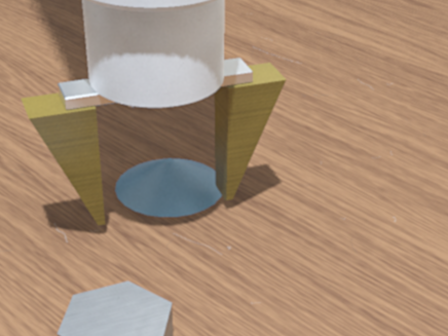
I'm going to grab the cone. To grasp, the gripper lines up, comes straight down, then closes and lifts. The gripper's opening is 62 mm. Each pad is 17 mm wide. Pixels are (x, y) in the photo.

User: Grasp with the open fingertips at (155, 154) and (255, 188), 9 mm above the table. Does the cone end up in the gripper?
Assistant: No.
